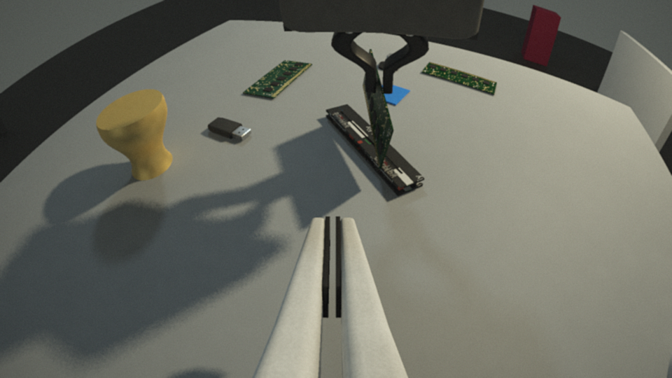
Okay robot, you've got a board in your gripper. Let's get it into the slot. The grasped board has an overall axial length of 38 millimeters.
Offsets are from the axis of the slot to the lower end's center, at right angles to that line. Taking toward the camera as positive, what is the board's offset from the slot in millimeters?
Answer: -3.4 mm
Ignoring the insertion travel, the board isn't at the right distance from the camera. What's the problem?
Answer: It's too far from the camera.
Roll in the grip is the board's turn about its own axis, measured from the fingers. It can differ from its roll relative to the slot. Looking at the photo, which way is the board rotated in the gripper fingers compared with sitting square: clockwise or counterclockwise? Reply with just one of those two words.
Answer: counterclockwise
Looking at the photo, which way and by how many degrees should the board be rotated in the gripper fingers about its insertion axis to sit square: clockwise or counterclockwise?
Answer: clockwise, 12.1°
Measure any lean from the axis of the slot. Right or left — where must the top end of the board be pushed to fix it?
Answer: It must be pushed to the left.
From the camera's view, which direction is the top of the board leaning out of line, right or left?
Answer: Right
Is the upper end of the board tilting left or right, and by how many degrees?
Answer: Right, 6.3 degrees
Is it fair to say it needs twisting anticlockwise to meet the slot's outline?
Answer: Yes
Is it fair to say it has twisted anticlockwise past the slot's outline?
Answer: No
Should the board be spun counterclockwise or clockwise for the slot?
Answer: Counterclockwise
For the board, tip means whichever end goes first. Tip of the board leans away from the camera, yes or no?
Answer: Yes
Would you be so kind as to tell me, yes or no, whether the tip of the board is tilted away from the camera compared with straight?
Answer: Yes
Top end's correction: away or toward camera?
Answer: away
